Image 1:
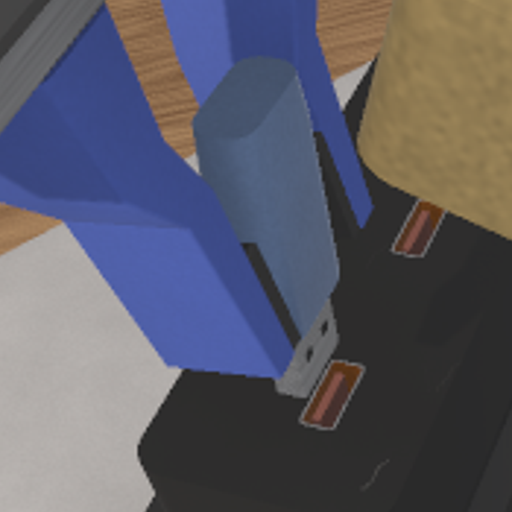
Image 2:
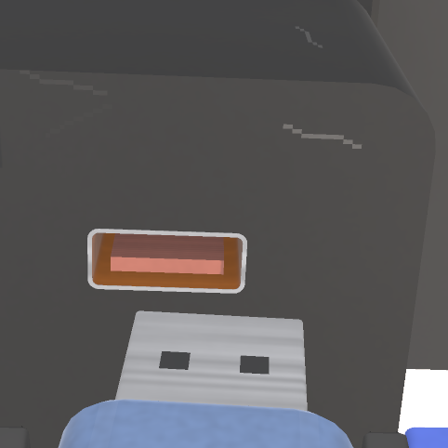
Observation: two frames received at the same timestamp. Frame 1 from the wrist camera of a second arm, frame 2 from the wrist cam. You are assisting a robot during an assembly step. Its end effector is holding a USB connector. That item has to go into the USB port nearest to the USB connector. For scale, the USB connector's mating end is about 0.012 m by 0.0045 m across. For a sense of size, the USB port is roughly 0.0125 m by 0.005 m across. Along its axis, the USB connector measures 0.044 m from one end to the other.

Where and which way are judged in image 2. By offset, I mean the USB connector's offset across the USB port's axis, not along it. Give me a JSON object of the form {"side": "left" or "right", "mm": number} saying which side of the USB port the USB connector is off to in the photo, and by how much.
{"side": "right", "mm": 4.2}
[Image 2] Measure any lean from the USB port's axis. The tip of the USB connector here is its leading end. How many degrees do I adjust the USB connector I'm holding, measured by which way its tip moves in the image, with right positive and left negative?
-4°
